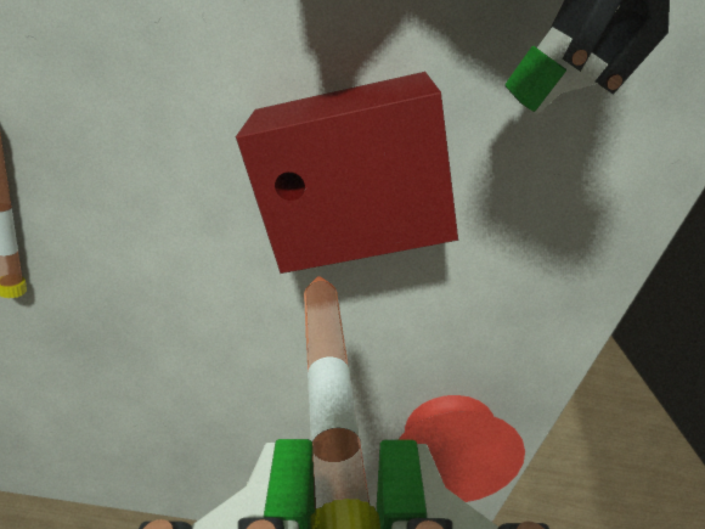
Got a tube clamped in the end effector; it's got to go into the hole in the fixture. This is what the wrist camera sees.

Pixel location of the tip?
(319, 280)

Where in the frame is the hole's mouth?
(289, 186)

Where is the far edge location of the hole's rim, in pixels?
(287, 200)

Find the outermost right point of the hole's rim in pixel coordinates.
(304, 189)

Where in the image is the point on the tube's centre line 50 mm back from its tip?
(330, 386)

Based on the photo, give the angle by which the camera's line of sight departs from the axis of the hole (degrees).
21.3°

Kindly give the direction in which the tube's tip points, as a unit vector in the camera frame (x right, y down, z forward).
[-0.11, -0.51, 0.85]

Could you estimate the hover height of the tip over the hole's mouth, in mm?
42.3 mm

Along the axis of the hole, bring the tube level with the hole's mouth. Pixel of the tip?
(324, 224)

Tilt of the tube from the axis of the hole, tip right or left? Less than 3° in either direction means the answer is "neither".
Left

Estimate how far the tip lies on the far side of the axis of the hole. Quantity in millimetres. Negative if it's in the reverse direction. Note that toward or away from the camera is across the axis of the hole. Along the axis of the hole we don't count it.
12.6
